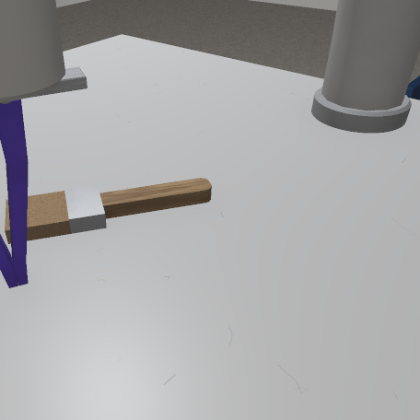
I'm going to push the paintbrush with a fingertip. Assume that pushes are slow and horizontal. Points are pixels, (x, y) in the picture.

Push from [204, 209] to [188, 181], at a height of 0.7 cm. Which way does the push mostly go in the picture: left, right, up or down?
up

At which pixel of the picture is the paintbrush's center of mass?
[95, 206]

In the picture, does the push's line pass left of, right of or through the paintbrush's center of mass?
Right of it

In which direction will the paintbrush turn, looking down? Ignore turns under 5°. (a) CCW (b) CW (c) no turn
a
